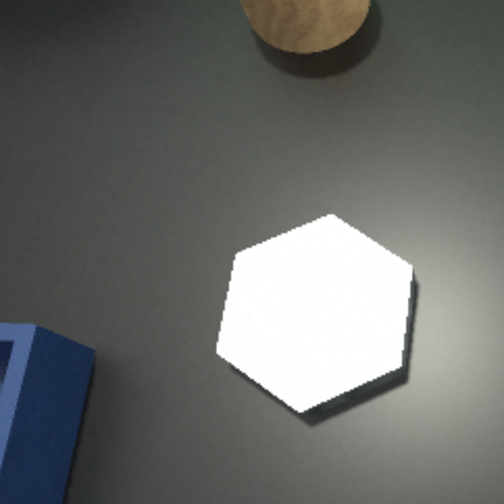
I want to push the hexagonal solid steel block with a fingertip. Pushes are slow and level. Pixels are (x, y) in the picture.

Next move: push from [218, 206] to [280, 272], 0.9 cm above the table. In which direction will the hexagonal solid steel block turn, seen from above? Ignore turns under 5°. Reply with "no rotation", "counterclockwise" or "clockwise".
no rotation
